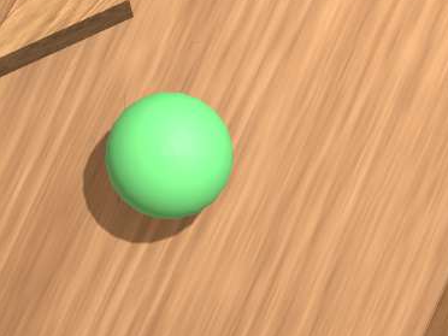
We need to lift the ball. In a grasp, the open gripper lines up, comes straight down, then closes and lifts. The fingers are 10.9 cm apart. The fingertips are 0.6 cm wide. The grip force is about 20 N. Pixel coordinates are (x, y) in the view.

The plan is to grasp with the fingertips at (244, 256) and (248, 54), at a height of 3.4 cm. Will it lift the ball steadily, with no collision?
No.
